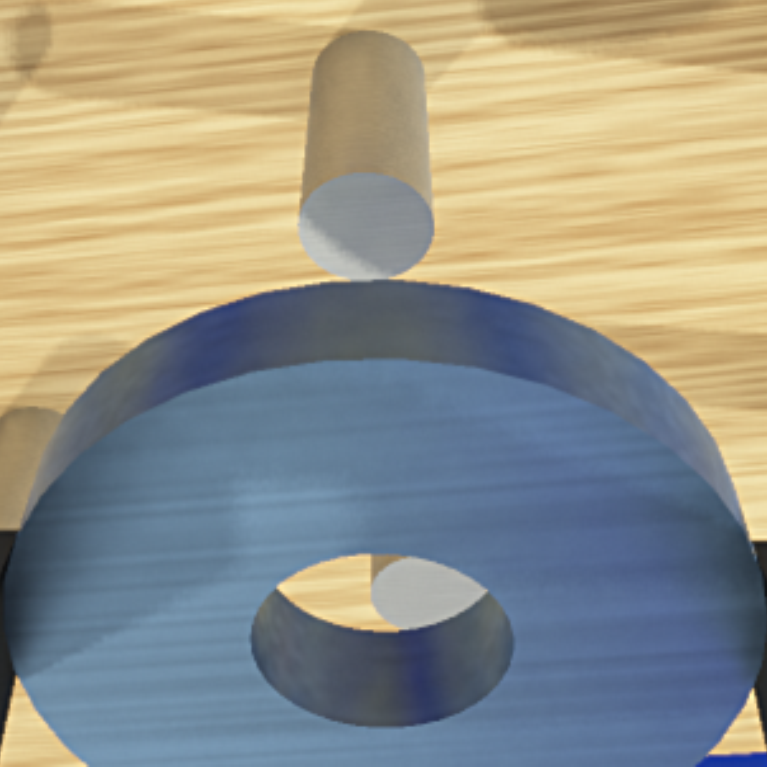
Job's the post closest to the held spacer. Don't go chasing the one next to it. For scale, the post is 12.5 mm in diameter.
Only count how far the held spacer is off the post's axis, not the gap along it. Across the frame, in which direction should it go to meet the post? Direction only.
left
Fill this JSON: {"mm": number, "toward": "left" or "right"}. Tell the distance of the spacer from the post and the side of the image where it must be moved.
{"mm": 1.4, "toward": "left"}
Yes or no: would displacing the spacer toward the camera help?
Yes
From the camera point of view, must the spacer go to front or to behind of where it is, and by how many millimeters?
To front, 1.3 mm
